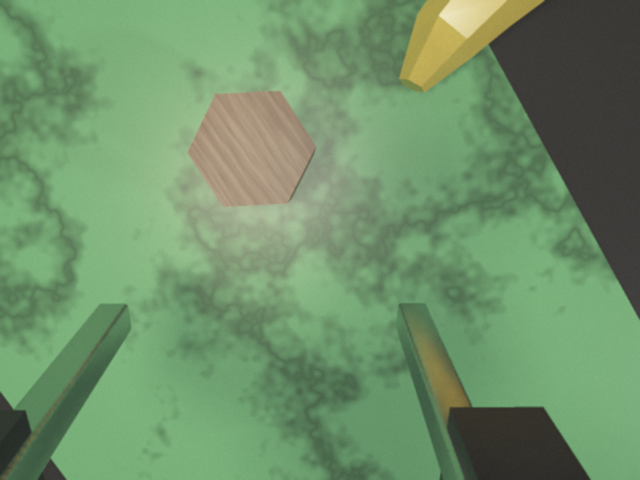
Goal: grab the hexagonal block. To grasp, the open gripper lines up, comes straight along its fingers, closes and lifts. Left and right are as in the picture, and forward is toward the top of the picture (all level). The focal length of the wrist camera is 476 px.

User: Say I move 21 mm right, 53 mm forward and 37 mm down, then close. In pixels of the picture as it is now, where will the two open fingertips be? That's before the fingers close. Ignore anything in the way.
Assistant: (216, 148) and (435, 149)

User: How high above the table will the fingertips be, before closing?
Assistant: 19 mm

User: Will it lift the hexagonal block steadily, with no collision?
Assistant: No.

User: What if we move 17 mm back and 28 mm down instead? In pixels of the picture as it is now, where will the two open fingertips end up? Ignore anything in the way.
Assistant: (161, 339) and (381, 338)

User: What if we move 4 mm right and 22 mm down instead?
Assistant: (166, 298) and (397, 298)

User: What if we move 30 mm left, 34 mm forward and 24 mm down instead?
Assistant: (64, 201) and (299, 202)

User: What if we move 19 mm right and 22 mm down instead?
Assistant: (208, 297) and (437, 297)

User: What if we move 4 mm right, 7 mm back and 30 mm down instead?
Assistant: (172, 311) and (390, 311)

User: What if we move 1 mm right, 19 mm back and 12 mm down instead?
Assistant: (148, 361) and (390, 360)

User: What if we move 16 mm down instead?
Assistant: (148, 302) and (387, 302)
